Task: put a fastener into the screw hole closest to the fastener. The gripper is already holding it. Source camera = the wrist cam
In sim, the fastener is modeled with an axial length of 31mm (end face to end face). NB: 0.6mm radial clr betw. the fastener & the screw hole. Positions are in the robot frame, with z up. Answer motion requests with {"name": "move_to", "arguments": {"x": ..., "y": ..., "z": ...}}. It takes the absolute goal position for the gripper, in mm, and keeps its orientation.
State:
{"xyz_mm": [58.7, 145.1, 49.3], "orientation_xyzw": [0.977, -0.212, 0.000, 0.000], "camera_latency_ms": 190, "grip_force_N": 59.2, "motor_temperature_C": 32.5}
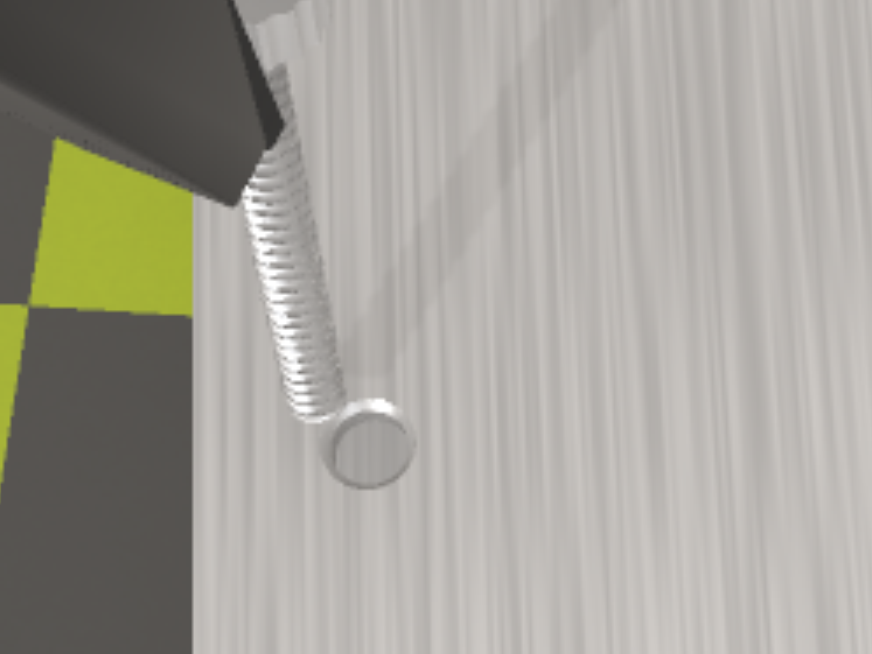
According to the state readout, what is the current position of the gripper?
[58.7, 145.1, 49.3]

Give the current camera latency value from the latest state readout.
190 ms
